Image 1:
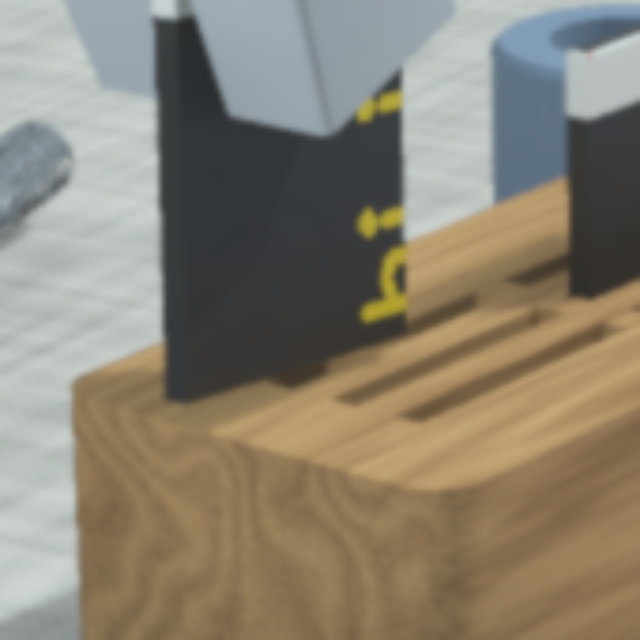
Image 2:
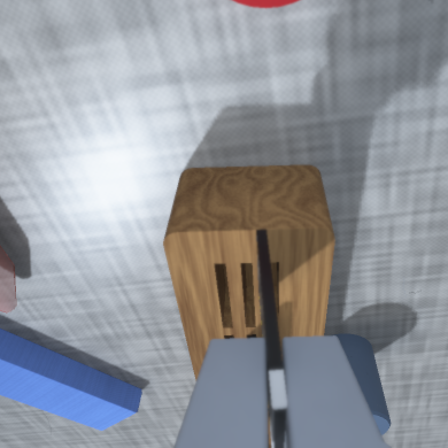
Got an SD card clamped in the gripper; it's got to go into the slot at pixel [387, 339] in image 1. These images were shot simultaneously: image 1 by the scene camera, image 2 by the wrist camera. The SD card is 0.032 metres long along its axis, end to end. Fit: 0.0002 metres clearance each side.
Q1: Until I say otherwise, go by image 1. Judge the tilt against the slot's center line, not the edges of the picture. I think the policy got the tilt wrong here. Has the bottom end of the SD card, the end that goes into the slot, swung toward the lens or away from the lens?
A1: toward

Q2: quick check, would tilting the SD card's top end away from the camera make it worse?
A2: yes

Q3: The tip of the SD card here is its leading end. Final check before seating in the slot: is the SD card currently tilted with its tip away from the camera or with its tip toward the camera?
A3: It is tilted with its tip 5.9° toward the camera.

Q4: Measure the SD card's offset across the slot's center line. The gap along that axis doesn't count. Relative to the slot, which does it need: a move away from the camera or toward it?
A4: away

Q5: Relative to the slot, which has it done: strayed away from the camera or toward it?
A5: toward

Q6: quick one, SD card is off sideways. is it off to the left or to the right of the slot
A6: to the left
